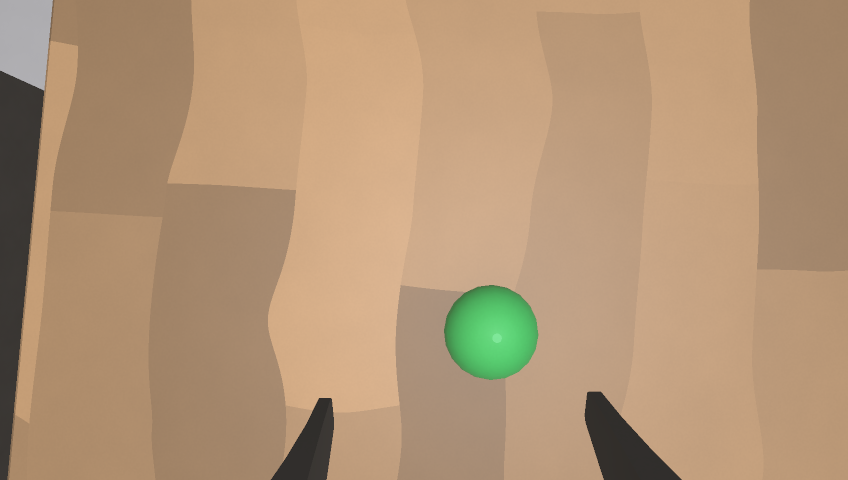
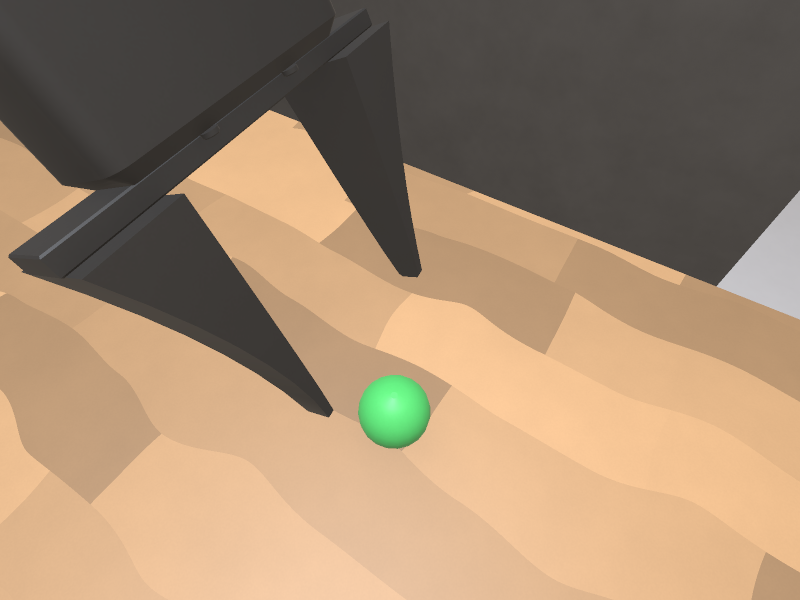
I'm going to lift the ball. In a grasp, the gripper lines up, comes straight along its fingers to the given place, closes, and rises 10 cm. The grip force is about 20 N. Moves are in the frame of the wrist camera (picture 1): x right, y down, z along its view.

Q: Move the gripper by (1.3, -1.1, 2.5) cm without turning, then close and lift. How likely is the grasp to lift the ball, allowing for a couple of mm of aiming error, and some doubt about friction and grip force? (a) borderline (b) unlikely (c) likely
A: a

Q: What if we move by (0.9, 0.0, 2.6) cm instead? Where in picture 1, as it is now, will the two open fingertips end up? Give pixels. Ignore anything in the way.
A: (373, 386) and (590, 381)

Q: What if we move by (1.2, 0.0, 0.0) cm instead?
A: (375, 410) and (628, 403)

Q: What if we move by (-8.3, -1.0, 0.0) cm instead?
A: (36, 375) and (290, 369)

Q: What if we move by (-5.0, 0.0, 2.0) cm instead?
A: (183, 391) and (408, 385)
